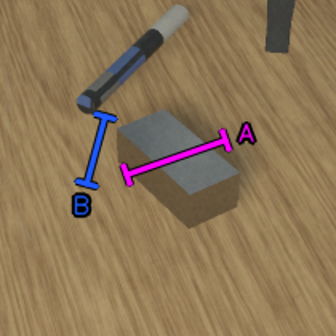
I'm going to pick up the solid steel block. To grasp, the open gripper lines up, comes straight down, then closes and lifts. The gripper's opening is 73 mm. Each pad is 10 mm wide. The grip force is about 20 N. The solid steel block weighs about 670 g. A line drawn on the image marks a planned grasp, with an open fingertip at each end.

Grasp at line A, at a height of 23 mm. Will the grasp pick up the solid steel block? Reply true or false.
true
